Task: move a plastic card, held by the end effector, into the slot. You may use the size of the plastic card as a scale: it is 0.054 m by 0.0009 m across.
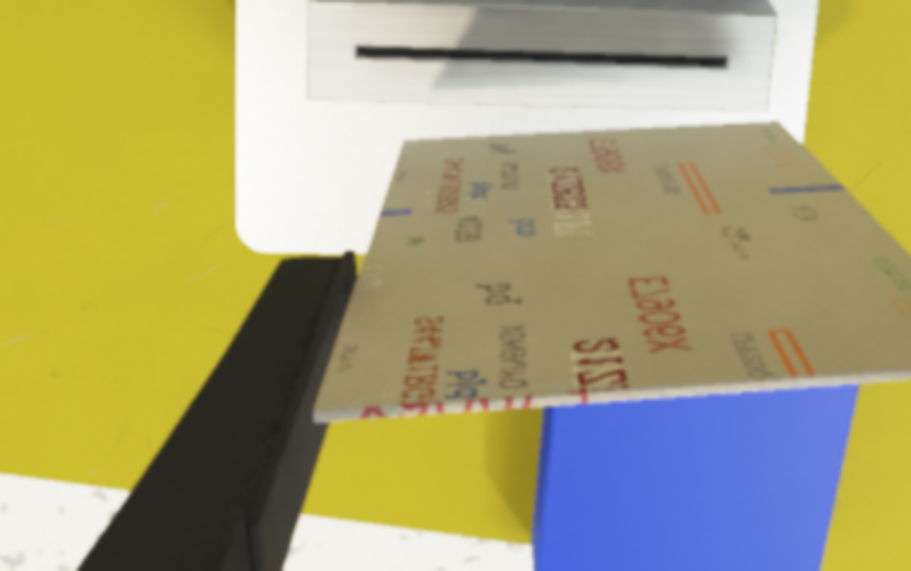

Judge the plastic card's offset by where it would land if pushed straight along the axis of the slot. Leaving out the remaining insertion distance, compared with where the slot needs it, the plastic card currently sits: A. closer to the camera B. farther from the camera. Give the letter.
B
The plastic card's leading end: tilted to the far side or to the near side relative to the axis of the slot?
Far side
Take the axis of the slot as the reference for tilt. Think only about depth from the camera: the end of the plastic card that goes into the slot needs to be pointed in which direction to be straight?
Toward the camera
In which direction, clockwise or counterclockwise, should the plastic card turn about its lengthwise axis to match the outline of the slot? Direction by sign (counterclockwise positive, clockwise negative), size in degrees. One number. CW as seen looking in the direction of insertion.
-4.5
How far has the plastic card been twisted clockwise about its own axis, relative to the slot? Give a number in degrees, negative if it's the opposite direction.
-4.5
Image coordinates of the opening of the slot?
(544, 57)
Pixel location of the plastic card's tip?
(594, 132)
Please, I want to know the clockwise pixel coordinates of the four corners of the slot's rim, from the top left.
(361, 47), (723, 57), (722, 68), (360, 57)
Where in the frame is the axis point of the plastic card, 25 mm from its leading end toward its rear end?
(608, 178)
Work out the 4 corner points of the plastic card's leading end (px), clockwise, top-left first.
(413, 138), (769, 120), (769, 126), (413, 144)
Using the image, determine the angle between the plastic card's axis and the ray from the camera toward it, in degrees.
13.7
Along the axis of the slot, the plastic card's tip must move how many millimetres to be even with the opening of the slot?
8 mm
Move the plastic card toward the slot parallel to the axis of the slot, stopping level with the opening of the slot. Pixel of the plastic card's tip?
(590, 108)
